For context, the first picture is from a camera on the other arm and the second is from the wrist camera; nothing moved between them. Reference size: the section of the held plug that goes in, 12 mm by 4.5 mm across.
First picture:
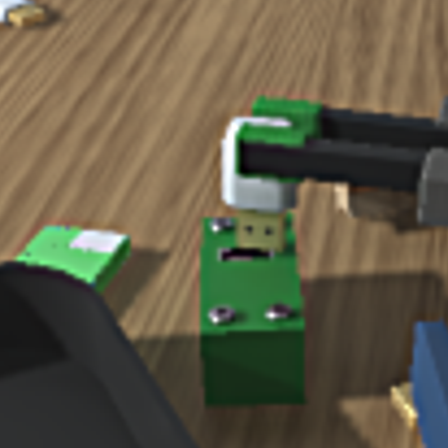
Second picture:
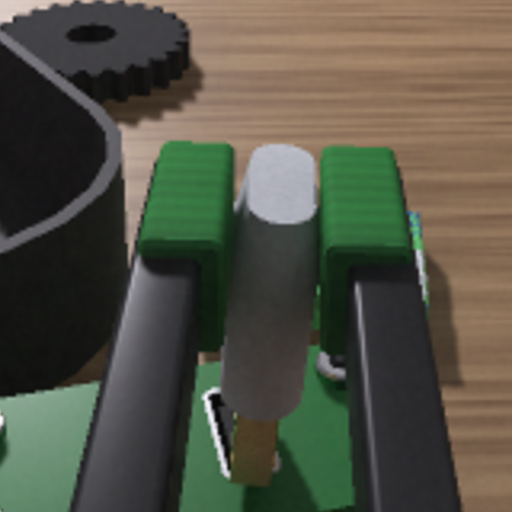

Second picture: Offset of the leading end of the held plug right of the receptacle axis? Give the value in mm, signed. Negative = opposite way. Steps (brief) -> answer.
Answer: Leading end at [252, 442], receptacle at [240, 429]
Gap along the axis ≈ 1.9 mm
Pushed straight in, it lands at [252, 455]
Its miss has a component of 11.8 px right
Scale that way ≈ 8.85 px/mm
Offset = 11.8 / 8.85 = 1.3 mm
So: 1.3
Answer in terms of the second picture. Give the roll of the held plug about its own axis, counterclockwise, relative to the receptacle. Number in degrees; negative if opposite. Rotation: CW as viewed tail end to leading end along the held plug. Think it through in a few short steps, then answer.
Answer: Across its leading end, its midline runs from [232, 440] to [272, 443]
Matched to the receptacle, that would run from [232, 444] to [271, 439]
So it's rolled about 16° clockwise
So: -16
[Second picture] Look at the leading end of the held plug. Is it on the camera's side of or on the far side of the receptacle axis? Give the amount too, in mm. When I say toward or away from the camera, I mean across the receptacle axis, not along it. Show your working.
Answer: The second picture: leading end at [252, 442], receptacle at [240, 429]
The first picture: leading end at [261, 245], receptacle at [245, 253]
Let g be the gap along the axis, d the offset away from the second picture's camera, and s the offset to the right in the second picture
s ≈ 1.3 mm
In the second picture it looks -1.3 mm out along the axis: 0.71 g + 0.7 d - 0.01 s = -1.3
In the first picture it looks 4.0 mm across the axis (right is positive): -0.97 d + 0.24 s = 4.0
Solving: g = 1.9 mm, d = -3.8 mm
So: 3.8 mm to the camera's side
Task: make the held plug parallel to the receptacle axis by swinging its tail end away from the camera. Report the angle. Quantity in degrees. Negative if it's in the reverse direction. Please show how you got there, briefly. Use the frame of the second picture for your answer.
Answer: If it were straight, the held plug would be seen about 45° from end-on
It's seen about 44° from end-on
Its tail end leans 45 - 44 = 1° towards the camera, so its leading end points away from the camera
So: 1
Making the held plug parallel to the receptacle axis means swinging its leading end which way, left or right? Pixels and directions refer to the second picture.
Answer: right
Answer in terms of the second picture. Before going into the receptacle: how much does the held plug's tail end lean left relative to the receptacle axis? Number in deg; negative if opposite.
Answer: -5
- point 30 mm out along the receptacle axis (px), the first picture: [240, 149]
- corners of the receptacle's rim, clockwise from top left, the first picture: [221, 249], [270, 247], [271, 258], [221, 260]
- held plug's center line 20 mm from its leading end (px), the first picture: [261, 174]
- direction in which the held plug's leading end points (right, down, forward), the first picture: [0.03, 0.86, 0.50]
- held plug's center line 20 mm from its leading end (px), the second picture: [269, 296]
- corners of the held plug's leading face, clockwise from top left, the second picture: [235, 399], [273, 403], [271, 488], [228, 485]
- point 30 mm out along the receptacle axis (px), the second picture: [241, 205]
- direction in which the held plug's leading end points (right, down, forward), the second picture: [-0.10, 0.91, 0.40]
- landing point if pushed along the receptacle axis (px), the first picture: [261, 252]
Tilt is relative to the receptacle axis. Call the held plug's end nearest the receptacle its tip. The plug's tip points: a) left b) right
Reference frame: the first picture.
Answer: a
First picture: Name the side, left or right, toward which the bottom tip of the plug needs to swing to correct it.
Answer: right
